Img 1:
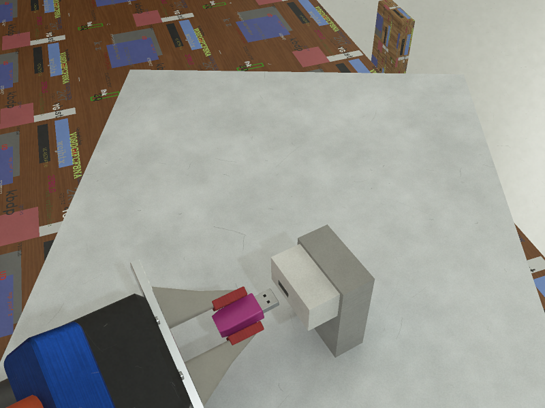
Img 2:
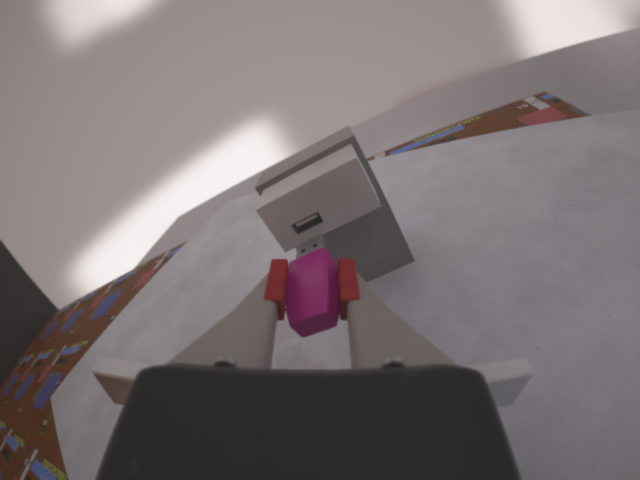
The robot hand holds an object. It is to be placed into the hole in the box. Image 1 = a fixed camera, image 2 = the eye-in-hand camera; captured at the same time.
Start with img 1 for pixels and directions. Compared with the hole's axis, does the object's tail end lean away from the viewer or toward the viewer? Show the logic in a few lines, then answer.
If it were straight, the object would be seen about 74° from end-on
It's seen about 82° from end-on
Its tail end leans 82 - 74 = 8° away from the viewer, so its tip points toward the viewer
Final answer: away
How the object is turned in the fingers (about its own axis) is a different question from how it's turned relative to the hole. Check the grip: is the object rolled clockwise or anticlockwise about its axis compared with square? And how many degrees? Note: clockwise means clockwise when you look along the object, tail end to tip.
anticlockwise, 29°
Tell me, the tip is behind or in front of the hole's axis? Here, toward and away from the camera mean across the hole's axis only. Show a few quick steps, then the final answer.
Img 1: tip at (274, 296), hole at (283, 288)
Img 2: tip at (311, 242), hole at (307, 223)
Let g be the gap along the axis, d the offset away from img 1's camera, and s the offset downward in img 1
s ≈ 2.1 mm
In img 1 it looks 7.0 mm out along the axis: 0.96 g + 0.29 d = 7.0
In img 2 it looks 7.8 mm out along the axis: 0.46 g + 0.89 d - 0.02 s = 7.8
Solving: g = 5.5 mm, d = 6.0 mm
Final answer: behind
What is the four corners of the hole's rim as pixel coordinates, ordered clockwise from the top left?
(278, 279), (288, 293), (288, 298), (278, 284)
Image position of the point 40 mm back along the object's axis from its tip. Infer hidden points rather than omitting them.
(218, 325)
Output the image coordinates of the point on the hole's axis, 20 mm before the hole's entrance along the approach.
(255, 302)
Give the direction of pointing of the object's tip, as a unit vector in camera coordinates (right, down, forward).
[0.88, -0.43, 0.20]
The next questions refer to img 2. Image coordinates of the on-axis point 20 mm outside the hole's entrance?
(305, 249)
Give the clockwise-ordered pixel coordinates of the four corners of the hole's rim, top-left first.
(290, 225), (317, 211), (323, 221), (297, 234)
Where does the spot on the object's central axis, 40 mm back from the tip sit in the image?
(313, 321)
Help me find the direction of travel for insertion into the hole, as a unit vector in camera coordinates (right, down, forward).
[0.01, -0.52, 0.86]
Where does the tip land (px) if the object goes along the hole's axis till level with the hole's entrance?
(312, 236)
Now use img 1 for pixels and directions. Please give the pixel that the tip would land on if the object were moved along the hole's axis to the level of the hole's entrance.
(282, 292)
